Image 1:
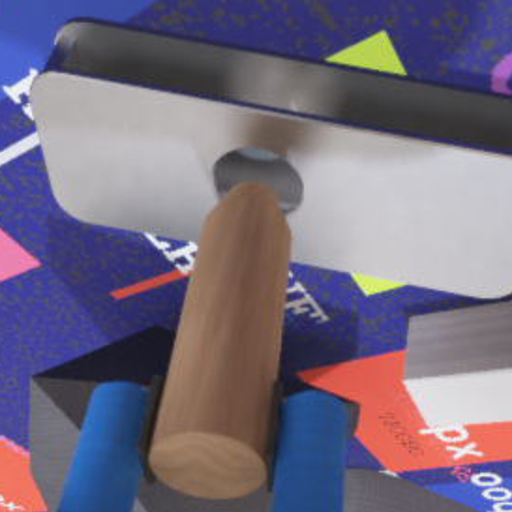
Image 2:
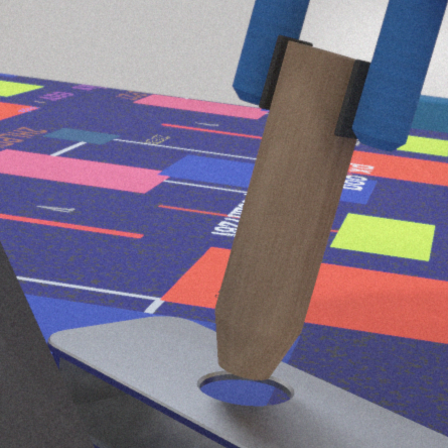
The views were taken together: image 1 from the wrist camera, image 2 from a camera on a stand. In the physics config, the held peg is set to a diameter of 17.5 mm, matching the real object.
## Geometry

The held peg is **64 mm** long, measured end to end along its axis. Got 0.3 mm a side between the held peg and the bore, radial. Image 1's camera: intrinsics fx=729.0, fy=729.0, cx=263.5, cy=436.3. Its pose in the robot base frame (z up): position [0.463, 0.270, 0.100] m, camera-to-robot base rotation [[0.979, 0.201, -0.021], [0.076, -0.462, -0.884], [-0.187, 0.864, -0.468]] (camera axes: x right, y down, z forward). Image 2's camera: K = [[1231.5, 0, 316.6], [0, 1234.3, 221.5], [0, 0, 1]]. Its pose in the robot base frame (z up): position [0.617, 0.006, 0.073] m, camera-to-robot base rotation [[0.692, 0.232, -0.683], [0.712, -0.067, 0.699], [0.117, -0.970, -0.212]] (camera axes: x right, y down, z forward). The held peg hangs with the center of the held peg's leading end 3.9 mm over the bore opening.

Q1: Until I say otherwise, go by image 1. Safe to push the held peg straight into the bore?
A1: Not yet. Tilt the held peg's rear end 3 degrees left and 9 degrees away from the camera, pivoting on its tip. Move the held peg 0.9 mm towards the camera. Then push it straight in.
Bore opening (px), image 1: (256, 187)
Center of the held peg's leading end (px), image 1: (252, 204)
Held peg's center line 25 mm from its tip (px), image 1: (237, 290)
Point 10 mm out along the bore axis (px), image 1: (247, 223)
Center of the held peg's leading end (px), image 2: (244, 369)
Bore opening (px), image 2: (245, 387)
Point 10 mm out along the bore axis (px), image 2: (251, 339)
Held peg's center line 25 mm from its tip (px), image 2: (278, 248)
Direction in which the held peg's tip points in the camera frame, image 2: [-0.27, 0.95, 0.16]
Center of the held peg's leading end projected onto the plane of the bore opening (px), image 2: (242, 388)
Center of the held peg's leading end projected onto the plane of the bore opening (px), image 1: (256, 190)

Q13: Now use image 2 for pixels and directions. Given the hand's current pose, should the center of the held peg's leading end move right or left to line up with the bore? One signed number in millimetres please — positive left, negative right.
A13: -0.7

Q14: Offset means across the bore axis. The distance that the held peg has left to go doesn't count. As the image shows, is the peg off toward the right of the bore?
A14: No

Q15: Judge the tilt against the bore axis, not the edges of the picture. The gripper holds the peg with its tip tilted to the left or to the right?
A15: The tip is tilted to the left.

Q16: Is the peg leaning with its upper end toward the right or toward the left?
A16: Its upper end is leaning toward the right.

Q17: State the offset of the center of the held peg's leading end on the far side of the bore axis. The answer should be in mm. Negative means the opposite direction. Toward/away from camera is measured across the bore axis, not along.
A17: -0.5
